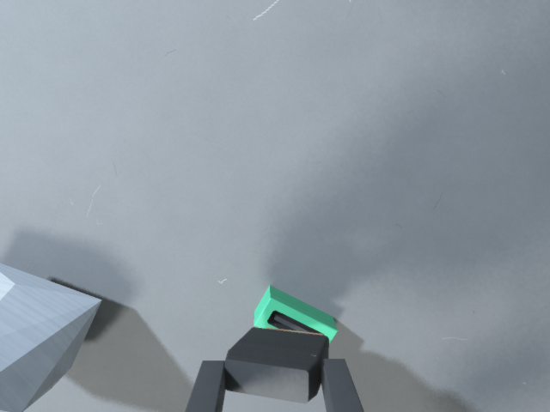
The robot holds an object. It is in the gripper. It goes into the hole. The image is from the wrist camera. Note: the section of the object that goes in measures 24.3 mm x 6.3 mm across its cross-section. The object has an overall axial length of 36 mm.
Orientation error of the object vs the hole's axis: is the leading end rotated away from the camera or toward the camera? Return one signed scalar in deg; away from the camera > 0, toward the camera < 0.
13

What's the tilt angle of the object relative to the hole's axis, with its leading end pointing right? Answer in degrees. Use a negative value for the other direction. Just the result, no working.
17

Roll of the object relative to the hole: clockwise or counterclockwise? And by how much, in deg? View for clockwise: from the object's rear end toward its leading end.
counterclockwise, 29°

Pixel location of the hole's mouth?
[296, 328]

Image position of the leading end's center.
[293, 338]

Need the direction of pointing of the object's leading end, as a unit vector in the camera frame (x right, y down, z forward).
[0.29, -0.03, 0.96]

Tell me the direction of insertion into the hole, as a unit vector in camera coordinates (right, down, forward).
[-0.03, -0.20, 0.98]

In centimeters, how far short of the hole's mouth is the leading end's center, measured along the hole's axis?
0.90 cm

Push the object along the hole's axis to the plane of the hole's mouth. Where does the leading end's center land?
[292, 326]

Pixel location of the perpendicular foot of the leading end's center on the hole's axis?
[298, 340]
